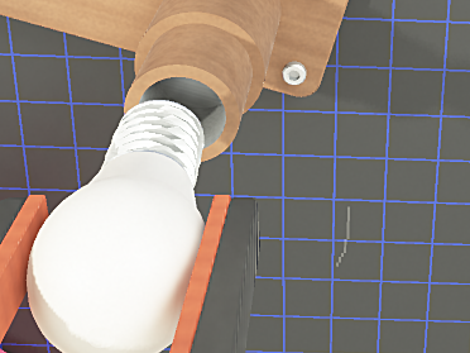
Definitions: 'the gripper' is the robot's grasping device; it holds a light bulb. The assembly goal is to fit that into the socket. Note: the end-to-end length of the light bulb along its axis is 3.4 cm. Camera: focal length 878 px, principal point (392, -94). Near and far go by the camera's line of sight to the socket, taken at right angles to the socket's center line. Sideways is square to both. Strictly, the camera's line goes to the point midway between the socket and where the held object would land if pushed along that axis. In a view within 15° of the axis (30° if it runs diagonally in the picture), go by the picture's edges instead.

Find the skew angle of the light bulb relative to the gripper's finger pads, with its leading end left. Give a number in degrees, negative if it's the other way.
4

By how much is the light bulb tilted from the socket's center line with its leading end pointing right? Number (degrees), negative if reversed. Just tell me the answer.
-4

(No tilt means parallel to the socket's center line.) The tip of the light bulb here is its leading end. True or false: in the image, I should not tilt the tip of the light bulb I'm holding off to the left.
True

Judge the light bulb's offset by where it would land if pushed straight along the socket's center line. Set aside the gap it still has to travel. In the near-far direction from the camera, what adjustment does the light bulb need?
Move it farther from the camera.

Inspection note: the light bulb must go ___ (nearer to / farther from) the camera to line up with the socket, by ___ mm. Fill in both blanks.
Farther from, 4 mm

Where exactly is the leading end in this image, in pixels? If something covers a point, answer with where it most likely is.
(161, 134)

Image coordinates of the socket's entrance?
(181, 115)

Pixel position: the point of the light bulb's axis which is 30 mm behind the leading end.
(110, 304)

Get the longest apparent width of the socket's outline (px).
89 px

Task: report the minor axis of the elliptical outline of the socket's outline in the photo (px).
74 px

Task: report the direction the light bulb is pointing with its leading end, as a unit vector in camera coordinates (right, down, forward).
[-0.07, -0.35, 0.93]

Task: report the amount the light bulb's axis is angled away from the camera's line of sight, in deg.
36 deg

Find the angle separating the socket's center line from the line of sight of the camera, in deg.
36 deg

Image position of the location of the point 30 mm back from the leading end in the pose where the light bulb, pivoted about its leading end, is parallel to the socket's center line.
(90, 303)

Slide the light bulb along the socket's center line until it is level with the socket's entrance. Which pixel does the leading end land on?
(180, 90)

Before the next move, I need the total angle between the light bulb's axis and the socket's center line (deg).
4 deg
